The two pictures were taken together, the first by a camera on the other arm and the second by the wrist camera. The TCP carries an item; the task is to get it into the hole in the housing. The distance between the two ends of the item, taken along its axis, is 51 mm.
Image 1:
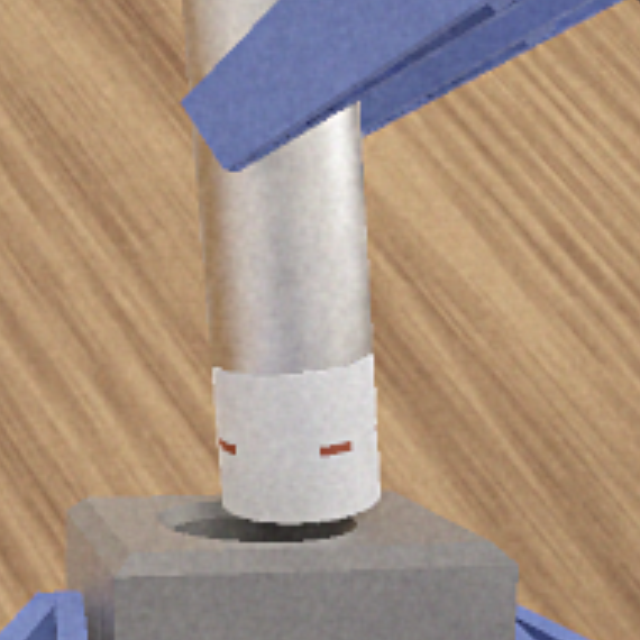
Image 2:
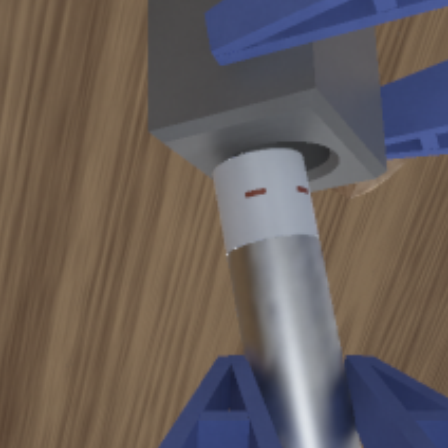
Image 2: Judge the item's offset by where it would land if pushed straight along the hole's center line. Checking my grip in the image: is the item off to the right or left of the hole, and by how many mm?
Left, 4 mm
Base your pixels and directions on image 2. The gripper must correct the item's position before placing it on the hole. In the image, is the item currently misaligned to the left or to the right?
To the left
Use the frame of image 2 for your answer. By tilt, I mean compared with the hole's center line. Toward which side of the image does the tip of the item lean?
Left
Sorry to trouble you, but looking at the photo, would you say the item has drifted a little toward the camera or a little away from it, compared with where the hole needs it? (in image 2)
toward
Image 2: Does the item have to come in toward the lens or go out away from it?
out
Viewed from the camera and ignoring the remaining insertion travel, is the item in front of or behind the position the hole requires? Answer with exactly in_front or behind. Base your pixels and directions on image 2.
in_front
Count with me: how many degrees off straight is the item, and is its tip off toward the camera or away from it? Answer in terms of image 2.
4.6 degrees, toward the camera.
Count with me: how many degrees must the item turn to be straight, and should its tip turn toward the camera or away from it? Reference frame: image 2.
4.6 degrees, away from the camera.
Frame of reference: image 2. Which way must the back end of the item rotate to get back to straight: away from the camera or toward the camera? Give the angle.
Toward the camera, 4.6°
